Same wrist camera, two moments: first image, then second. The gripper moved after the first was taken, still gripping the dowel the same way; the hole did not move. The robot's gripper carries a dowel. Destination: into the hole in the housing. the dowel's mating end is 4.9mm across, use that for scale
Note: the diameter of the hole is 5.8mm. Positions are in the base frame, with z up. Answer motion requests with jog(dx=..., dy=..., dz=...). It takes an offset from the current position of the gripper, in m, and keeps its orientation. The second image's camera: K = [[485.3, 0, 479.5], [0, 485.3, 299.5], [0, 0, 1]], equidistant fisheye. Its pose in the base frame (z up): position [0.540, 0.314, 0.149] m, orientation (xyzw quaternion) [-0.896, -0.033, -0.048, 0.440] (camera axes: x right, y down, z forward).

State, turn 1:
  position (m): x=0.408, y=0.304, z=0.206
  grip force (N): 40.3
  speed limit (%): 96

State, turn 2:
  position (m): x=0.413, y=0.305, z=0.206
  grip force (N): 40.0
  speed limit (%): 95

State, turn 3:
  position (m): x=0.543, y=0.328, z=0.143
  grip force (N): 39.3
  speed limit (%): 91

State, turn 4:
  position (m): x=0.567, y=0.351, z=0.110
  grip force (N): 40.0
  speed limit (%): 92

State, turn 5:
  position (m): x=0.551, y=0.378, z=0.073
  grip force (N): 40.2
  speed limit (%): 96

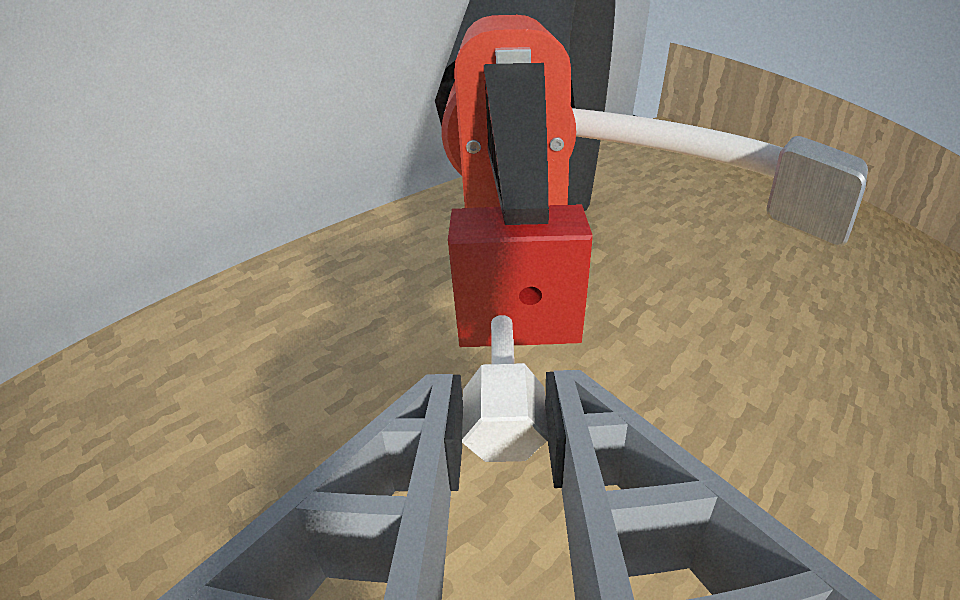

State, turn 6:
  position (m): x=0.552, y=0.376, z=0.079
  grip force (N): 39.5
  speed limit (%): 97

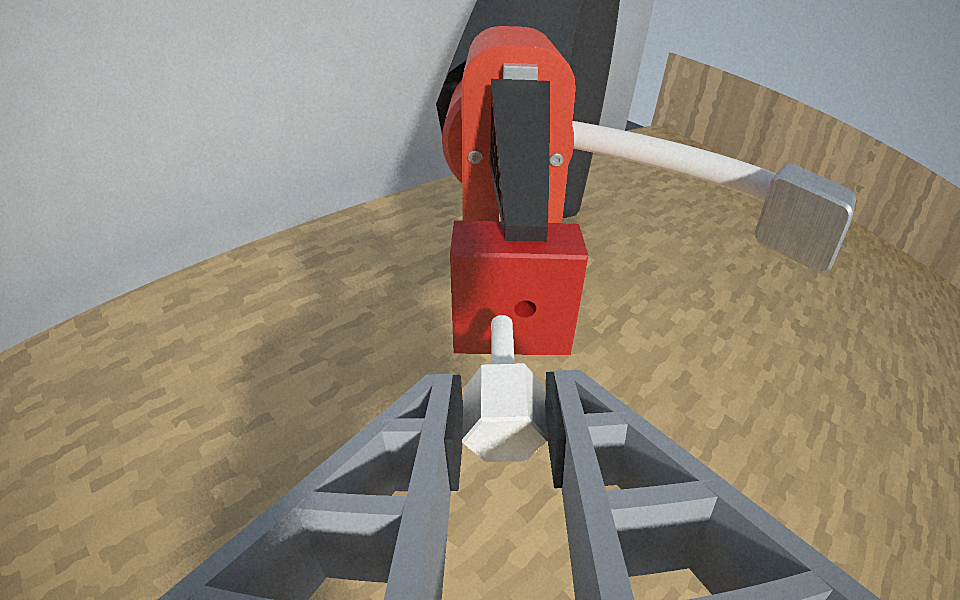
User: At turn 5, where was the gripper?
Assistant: x=0.551, y=0.378, z=0.073
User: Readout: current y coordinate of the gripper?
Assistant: 0.376 m
